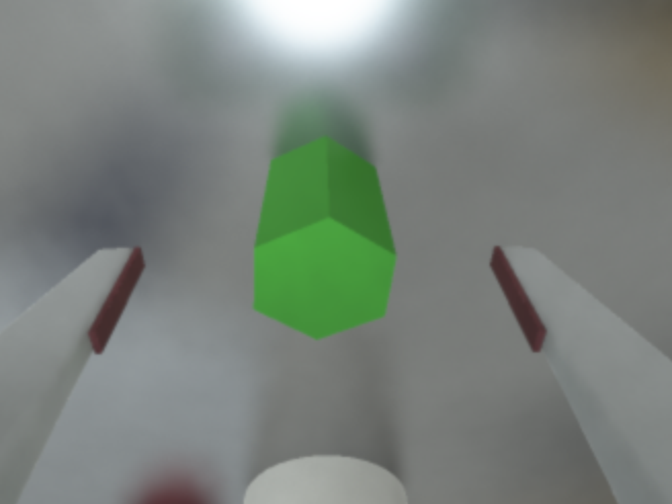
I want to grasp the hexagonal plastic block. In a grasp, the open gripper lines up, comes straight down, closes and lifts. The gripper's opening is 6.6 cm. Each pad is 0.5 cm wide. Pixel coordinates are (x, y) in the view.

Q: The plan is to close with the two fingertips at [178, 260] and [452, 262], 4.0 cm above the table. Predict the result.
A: It's held firmly, and lifts cleanly.
